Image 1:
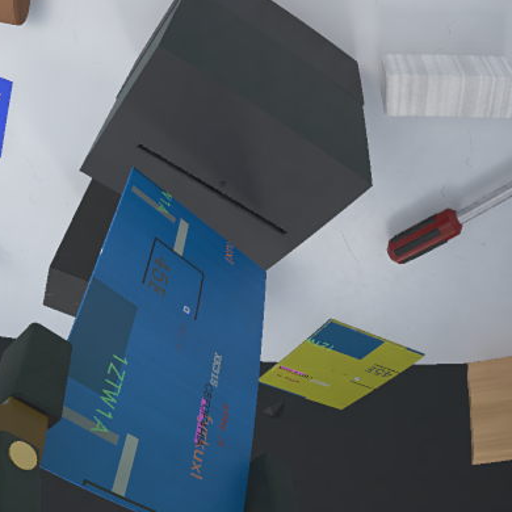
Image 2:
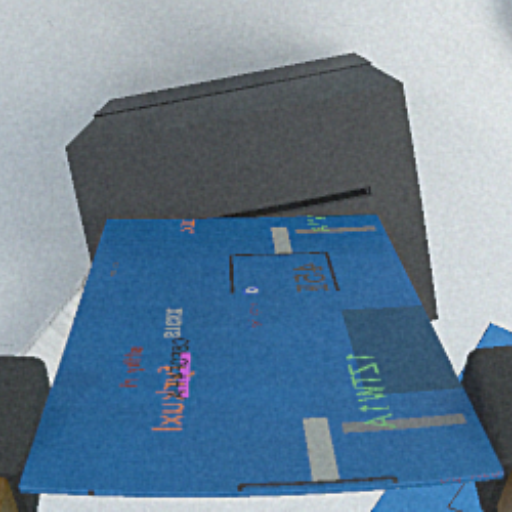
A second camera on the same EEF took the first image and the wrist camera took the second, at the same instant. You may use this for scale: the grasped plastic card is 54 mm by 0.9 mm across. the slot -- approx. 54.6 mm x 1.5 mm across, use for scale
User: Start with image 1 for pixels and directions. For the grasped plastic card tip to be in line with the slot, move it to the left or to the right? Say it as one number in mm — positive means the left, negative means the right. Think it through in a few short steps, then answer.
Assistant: Tip at (203, 222), slot at (215, 191)
Gap along the axis ≈ 11.8 mm
Pushed straight in, it lands at (210, 195)
Its miss has a component of 3.7 px to the left
Scale that way ≈ 3.25 px/mm
Offset = 3.7 / 3.25 = 1.1 mm
Answer: -1.1

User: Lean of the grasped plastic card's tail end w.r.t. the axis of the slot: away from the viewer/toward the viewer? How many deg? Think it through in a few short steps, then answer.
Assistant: Tip at (203, 222)
50 mm back along its center line: (176, 366)
If it were straight, that would be at (164, 373)
The difference has a component of 8.6 px toward the viewer
At about 1.94 px/mm, that's 8.6 / 1.94 = 4.4 mm
Its tail end leans asin(4.4 / 50) = 5° that way, so its tip points away from the viewer
Answer: Toward, 5°

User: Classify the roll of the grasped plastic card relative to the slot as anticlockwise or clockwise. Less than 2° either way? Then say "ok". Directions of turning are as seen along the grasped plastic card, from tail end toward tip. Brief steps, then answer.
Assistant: Across its tip, its midline runs from (137, 170) to (262, 269)
Matched to the slot, that would run from (128, 179) to (272, 262)
So it's rolled about 10° clockwise
Answer: Clockwise

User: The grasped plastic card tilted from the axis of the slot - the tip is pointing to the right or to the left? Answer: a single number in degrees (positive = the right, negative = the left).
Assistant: -2

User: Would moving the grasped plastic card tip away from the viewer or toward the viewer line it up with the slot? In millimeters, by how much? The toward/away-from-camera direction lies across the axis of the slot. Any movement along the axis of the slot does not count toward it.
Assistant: Toward, 2.2 mm

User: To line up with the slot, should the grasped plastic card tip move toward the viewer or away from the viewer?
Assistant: Toward

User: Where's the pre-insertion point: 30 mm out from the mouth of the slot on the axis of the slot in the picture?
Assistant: (197, 266)

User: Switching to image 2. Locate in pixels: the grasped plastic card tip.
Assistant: (242, 219)

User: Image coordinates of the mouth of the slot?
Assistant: (242, 216)

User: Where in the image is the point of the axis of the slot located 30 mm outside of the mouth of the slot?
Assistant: (245, 259)

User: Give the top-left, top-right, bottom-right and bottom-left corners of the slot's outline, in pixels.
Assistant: (121, 234), (364, 188), (365, 195), (122, 240)

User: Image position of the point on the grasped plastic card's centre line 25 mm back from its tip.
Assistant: (246, 271)

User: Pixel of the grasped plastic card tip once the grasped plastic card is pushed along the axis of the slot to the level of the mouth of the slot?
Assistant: (241, 205)
